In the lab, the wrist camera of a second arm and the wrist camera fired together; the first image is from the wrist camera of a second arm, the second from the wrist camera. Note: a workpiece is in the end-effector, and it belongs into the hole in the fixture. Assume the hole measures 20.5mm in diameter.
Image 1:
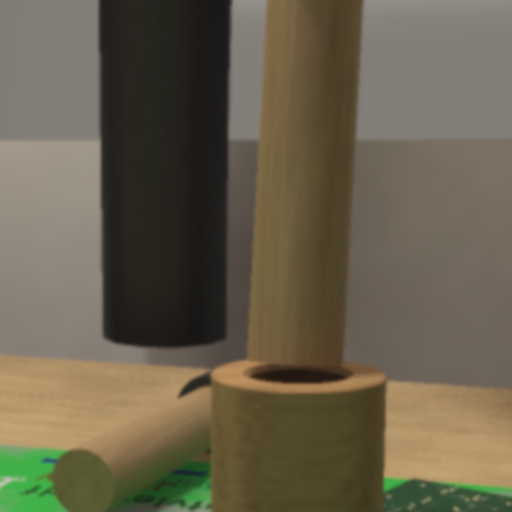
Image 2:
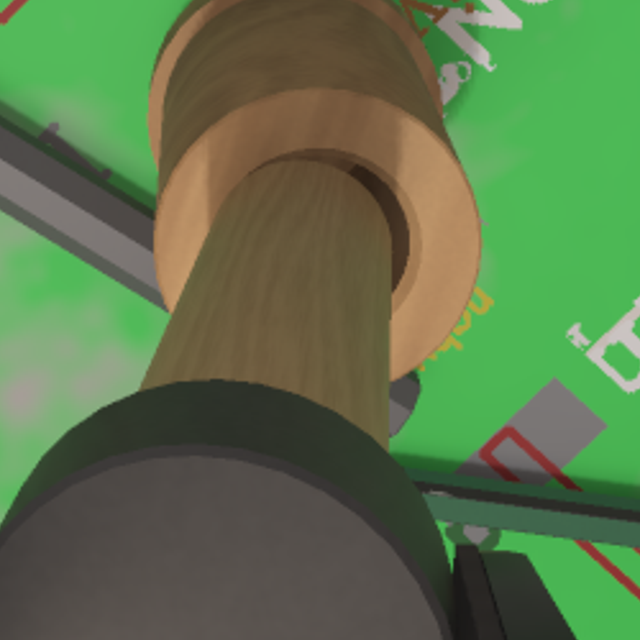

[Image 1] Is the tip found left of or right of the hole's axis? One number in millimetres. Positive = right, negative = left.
-0.7

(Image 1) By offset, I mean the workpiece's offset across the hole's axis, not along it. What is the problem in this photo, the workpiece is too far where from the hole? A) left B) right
A

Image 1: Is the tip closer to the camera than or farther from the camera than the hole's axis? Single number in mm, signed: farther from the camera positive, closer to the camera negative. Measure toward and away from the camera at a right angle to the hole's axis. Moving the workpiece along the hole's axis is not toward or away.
1.9

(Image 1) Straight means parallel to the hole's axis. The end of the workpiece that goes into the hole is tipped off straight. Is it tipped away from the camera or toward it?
toward

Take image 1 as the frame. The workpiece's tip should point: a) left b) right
b

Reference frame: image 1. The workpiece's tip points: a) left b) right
a
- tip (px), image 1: [295, 363]
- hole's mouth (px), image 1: [298, 373]
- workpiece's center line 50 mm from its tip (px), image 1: [308, 121]
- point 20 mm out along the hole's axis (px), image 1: [299, 276]
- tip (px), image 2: [300, 250]
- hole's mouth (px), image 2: [317, 248]
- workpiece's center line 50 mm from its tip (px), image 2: [268, 393]
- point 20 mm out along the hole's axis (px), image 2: [329, 317]
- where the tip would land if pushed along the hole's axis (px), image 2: [299, 244]
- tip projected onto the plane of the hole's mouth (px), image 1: [294, 371]
